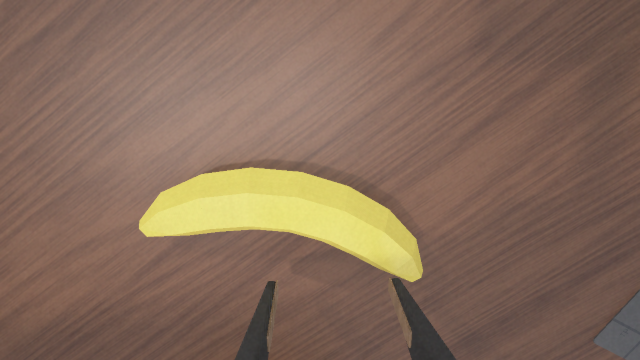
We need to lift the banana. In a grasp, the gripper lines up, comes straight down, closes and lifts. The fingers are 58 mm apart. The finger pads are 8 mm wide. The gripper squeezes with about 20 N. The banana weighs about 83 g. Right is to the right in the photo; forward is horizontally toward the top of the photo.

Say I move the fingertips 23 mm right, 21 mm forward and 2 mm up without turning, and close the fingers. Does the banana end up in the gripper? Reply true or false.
false

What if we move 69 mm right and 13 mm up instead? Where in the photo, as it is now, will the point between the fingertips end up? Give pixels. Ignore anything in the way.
[475, 299]

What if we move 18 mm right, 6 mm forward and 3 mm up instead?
[369, 279]

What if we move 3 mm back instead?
[333, 290]

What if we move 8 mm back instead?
[333, 298]

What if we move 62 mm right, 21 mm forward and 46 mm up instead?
[502, 305]
